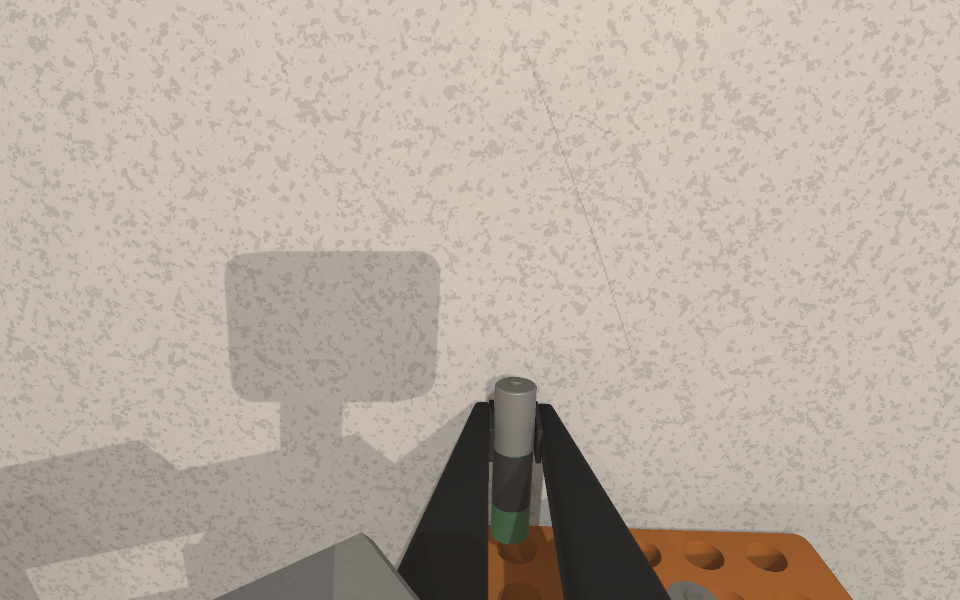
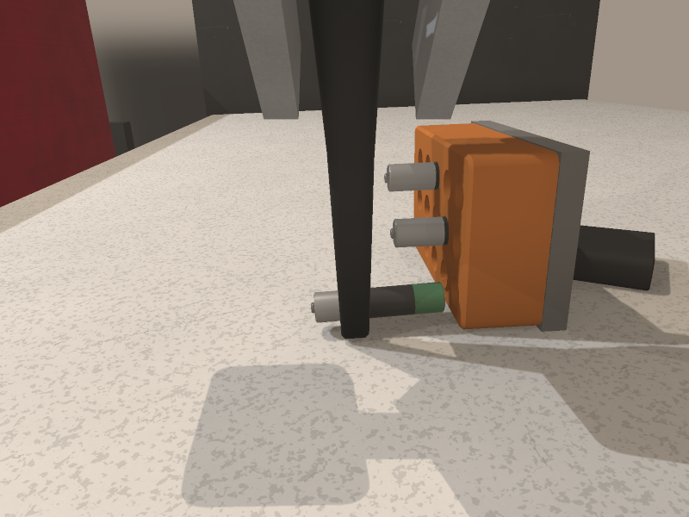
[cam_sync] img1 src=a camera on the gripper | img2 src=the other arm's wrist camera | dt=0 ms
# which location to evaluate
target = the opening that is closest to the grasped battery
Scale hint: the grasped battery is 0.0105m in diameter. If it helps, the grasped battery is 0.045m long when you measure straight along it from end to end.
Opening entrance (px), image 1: (516, 549)
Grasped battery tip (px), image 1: (509, 532)
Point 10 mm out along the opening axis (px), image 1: (518, 519)
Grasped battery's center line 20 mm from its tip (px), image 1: (512, 468)
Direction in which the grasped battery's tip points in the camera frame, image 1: [-0.02, 0.96, 0.28]
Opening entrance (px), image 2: (454, 291)
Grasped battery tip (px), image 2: (442, 296)
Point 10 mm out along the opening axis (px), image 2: (426, 293)
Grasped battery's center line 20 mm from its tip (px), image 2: (384, 301)
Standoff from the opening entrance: 5.0 mm
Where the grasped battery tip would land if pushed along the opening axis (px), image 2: (456, 296)
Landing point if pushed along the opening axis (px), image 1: (508, 547)
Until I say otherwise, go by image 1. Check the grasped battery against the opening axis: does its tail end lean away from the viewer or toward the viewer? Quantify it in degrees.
Away, 2°
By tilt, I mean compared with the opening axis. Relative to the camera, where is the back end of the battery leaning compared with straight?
Away from the camera
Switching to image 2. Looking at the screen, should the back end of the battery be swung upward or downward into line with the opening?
upward
